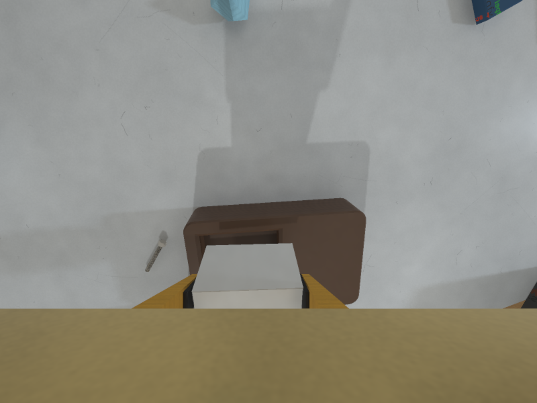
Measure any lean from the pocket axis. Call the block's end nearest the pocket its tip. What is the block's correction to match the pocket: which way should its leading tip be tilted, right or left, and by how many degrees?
Left, 2 degrees
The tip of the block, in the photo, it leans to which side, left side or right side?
right
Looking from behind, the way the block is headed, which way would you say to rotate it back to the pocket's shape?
Counterclockwise.
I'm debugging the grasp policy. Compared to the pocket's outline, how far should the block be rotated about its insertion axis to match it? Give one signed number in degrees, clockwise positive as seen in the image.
-2°
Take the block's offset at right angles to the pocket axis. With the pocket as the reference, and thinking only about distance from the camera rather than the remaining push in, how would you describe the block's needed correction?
Further from the camera
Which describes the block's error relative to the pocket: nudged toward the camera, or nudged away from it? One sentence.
It's nudged toward the camera.
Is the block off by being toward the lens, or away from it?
Toward the lens, 5 mm.
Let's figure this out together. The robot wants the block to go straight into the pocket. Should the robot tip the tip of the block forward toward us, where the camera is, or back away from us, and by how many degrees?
Back away from us, 5 degrees.
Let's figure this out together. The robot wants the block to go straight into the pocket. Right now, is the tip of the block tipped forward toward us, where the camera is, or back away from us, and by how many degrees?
Forward toward us, 5 degrees.
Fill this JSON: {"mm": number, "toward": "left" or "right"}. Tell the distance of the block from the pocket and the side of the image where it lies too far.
{"mm": 5, "toward": "right"}
